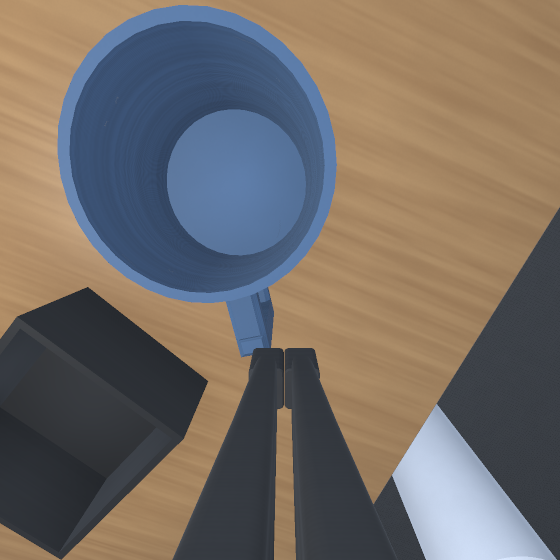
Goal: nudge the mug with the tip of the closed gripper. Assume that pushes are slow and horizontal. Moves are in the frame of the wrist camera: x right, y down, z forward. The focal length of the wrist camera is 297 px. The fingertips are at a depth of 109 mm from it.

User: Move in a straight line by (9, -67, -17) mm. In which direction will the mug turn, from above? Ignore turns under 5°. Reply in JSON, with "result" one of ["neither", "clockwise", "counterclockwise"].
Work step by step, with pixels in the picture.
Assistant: The push goes from (284, 365) to (314, 163).
In the picture, it goes mostly up.
The center of mass is at (229, 195). Projected to the push's height, it's at (207, 192).
The push's line passes right of the center of mass.
Pushing up, right of the center of mass, turns it counterclockwise.
Answer: {"result": "counterclockwise"}
